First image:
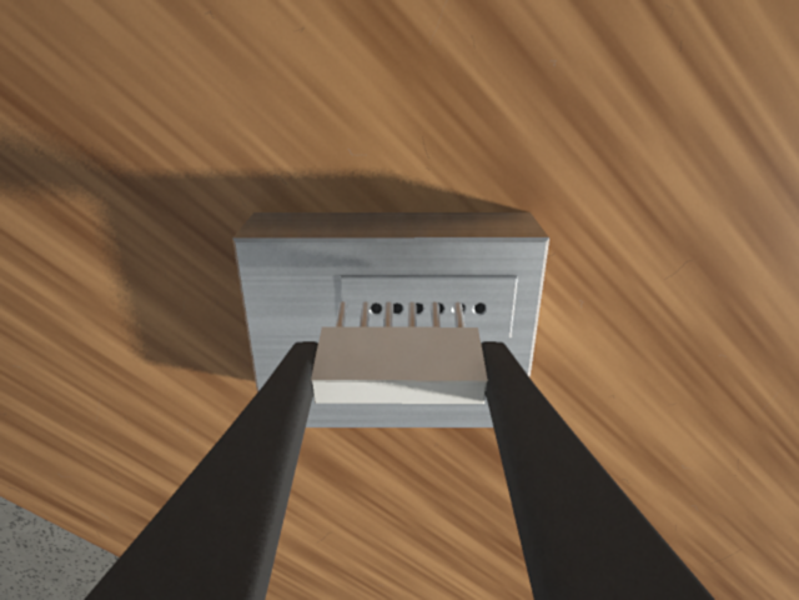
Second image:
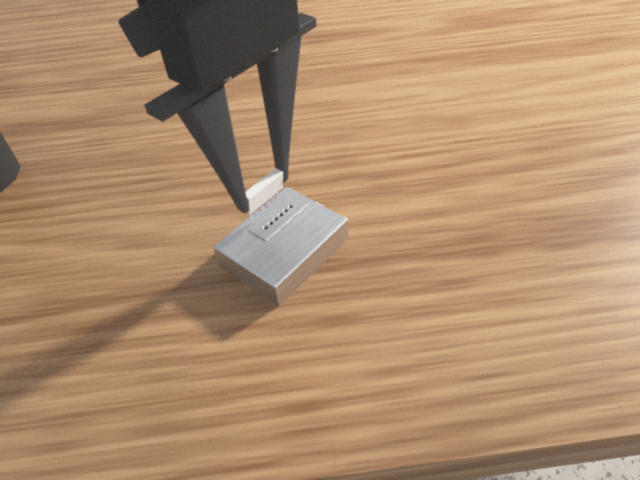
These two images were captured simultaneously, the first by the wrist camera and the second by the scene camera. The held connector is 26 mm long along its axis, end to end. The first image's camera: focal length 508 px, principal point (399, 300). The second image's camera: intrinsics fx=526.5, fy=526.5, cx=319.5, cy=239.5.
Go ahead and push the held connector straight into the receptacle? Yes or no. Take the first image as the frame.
No. Tilt the held connector's back end 10° towards the camera, pivoting on its leading end. Shift the held connector 6 mm right and 6 mm away from the camera. Then push it straight in.
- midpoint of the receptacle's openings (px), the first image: (428, 309)
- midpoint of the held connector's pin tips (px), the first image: (400, 305)
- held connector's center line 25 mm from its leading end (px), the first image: (399, 388)
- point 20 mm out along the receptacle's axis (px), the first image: (432, 354)
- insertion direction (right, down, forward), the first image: [0.00, -0.46, 0.89]
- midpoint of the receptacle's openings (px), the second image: (278, 216)
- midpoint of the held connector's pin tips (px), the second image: (263, 208)
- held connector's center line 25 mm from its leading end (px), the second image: (262, 184)
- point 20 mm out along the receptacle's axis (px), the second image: (275, 195)
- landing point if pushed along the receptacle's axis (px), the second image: (265, 218)
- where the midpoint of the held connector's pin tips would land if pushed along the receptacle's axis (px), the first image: (400, 286)
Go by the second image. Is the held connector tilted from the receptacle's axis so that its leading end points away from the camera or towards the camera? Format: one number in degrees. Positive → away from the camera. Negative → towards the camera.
8
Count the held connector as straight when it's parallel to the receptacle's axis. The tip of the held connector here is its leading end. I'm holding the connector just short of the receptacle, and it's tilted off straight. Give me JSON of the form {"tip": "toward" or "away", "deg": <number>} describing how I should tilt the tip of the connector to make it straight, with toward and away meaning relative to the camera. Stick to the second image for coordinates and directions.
{"tip": "toward", "deg": 8}
